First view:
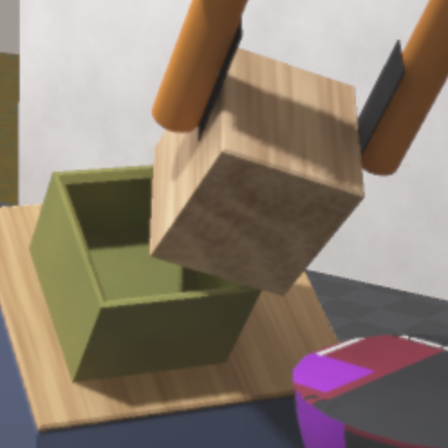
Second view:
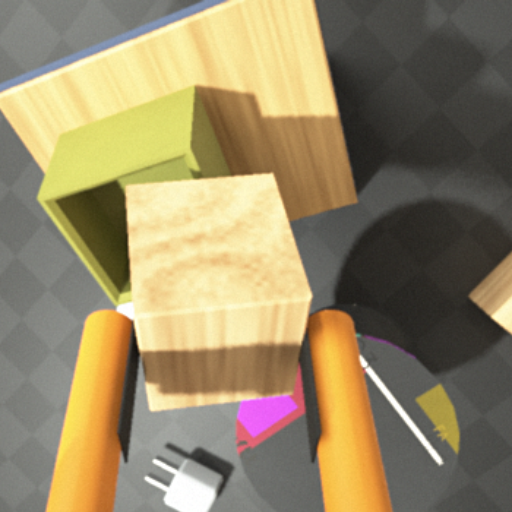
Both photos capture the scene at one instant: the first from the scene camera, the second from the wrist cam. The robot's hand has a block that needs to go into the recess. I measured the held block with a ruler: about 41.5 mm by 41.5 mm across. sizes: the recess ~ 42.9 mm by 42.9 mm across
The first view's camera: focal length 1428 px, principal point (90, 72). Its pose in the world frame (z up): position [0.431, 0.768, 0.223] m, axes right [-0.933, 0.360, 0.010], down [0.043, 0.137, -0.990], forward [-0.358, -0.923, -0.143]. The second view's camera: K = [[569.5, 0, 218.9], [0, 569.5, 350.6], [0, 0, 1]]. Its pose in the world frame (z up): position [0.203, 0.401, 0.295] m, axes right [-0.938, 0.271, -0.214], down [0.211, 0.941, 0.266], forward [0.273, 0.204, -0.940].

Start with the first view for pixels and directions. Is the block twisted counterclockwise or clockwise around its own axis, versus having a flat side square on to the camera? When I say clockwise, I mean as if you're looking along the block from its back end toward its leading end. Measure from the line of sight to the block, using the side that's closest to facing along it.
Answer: Counterclockwise
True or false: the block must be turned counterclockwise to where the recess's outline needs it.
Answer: True
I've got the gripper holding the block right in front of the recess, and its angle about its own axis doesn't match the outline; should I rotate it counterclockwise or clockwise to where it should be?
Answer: Rotate it 20.2° counterclockwise.
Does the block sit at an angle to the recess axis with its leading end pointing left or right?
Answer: Left
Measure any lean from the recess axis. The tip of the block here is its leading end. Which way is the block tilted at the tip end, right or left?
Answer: Left
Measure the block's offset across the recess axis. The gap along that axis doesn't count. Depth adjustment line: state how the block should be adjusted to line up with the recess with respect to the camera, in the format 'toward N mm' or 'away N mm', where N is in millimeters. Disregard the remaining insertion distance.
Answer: toward 9.1 mm
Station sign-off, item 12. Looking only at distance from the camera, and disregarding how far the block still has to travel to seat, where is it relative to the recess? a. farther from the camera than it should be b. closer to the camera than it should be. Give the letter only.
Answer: a
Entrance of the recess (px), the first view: (155, 229)
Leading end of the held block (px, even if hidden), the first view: (216, 221)
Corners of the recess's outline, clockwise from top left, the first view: (66, 179), (197, 170), (247, 281), (108, 296)
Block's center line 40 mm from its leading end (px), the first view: (277, 136)
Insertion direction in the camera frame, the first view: [-0.22, 0.71, 0.67]
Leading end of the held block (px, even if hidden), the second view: (201, 234)
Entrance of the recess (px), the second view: (147, 237)
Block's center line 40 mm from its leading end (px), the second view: (218, 334)
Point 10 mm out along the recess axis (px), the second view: (145, 258)
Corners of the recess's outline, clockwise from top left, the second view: (53, 204), (183, 161), (233, 268), (119, 298)
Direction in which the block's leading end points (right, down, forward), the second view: [-0.14, -0.79, 0.60]
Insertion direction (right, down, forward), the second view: [0.01, -0.77, 0.63]
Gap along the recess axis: 3.7 mm
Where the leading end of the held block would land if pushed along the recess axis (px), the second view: (201, 227)
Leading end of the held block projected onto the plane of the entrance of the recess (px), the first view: (212, 229)
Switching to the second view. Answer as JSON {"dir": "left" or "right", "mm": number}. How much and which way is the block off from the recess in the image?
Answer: {"dir": "right", "mm": 16.6}
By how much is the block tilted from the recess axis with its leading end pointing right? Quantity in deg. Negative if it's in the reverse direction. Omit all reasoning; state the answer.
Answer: -8.5
